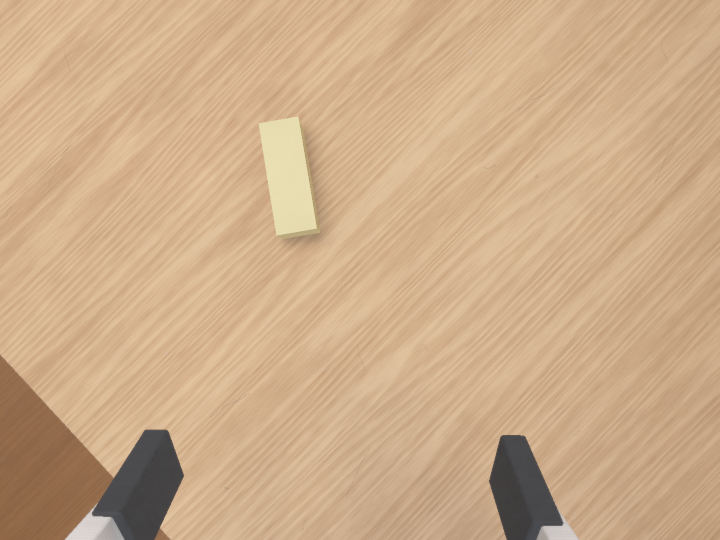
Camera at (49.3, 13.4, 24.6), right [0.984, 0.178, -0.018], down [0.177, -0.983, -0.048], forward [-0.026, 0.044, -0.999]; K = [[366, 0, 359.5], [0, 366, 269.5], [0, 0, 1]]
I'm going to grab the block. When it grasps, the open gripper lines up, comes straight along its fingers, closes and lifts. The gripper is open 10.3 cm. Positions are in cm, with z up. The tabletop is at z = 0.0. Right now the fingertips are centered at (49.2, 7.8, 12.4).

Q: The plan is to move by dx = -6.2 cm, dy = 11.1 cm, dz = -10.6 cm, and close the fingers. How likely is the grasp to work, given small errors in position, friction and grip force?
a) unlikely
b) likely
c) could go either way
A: b

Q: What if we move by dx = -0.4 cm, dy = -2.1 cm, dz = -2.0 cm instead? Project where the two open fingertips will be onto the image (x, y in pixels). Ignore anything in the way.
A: (184, 482) and (456, 487)
